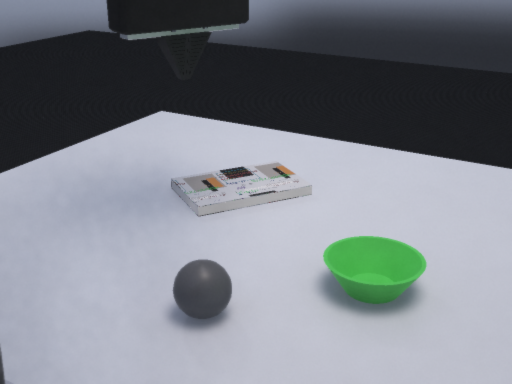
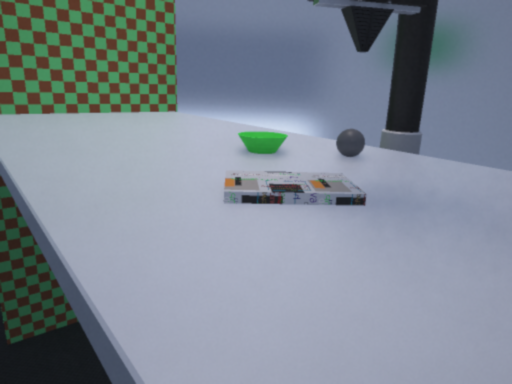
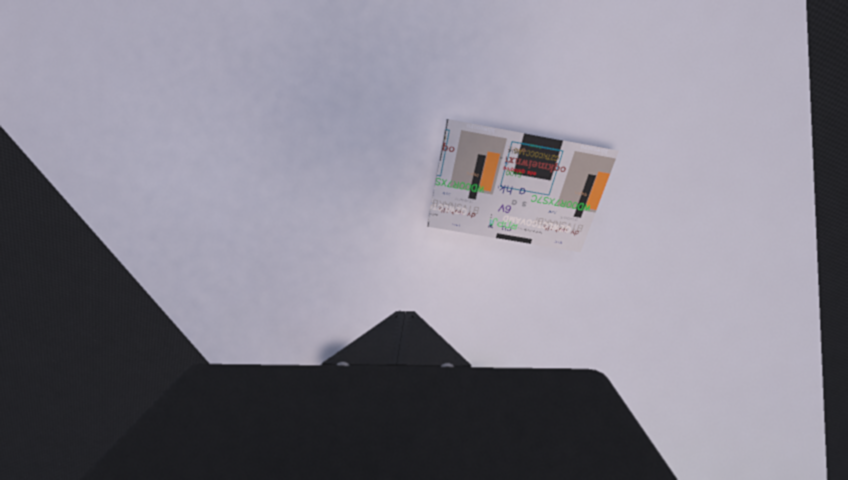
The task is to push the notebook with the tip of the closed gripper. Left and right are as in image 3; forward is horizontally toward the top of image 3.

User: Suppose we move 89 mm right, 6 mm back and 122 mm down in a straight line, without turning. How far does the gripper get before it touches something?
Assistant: All the way
